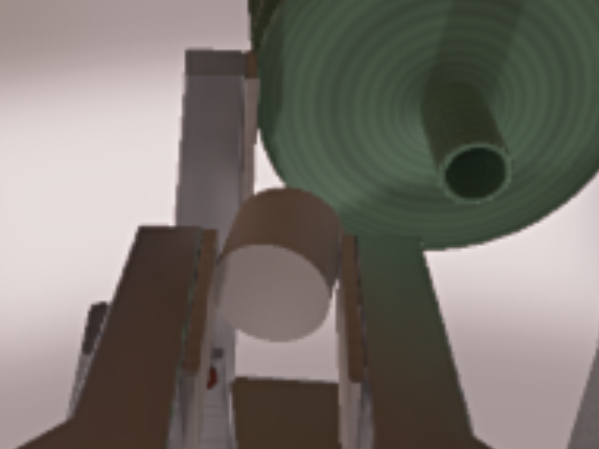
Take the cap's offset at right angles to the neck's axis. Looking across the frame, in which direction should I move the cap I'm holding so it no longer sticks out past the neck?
To the right.
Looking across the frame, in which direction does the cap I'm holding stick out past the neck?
To the left.
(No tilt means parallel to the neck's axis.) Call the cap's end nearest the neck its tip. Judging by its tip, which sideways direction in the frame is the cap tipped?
Right
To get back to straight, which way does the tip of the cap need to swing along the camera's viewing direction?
Toward the camera
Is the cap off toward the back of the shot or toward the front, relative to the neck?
Toward the back
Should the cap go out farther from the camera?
No
